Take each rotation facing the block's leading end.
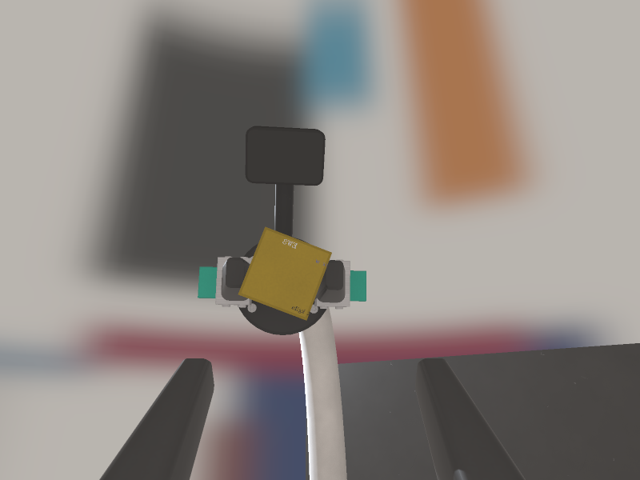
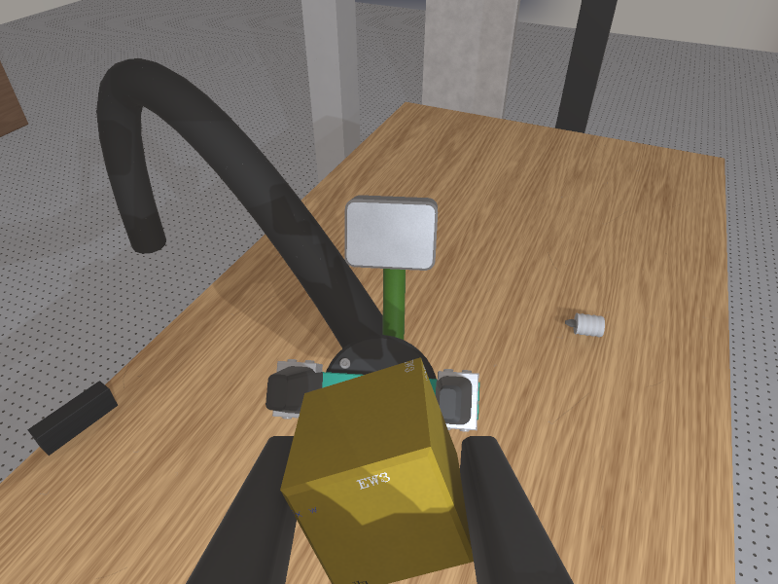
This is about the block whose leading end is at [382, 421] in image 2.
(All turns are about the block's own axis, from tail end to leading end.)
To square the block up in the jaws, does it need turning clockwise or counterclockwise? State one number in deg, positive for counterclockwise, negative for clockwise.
20

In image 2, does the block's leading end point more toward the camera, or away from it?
away

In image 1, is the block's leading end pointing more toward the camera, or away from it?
toward

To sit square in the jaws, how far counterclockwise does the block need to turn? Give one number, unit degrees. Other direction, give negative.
20
